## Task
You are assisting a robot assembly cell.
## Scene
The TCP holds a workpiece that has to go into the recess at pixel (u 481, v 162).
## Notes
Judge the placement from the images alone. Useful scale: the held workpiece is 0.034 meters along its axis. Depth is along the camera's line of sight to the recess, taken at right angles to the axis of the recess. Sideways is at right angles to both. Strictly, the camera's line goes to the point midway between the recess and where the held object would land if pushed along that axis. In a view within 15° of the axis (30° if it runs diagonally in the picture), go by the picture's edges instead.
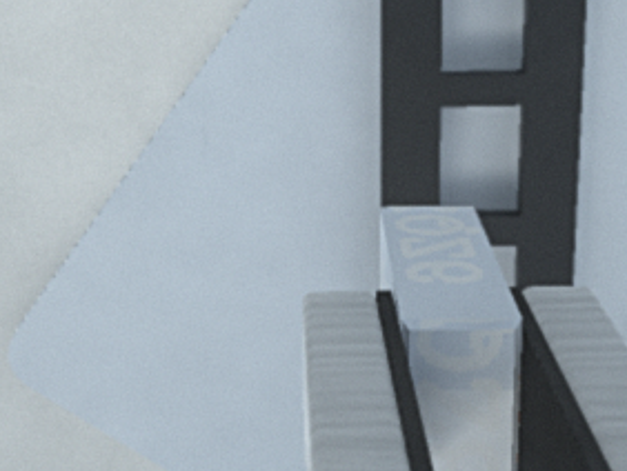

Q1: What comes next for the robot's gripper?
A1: Move the workpiece 14.4 mm right and 8.2 mm away from the camera. Then push it straight in.
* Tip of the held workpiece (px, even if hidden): (425, 269)
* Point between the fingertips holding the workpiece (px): (446, 358)
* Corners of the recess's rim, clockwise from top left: (441, 107), (524, 105), (520, 216), (439, 217)
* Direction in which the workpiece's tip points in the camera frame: [0.03, -0.22, 0.97]
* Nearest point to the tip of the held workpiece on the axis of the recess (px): (547, 279)
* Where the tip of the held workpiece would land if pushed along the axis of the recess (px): (388, 154)
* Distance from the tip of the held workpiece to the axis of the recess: 16.6 mm
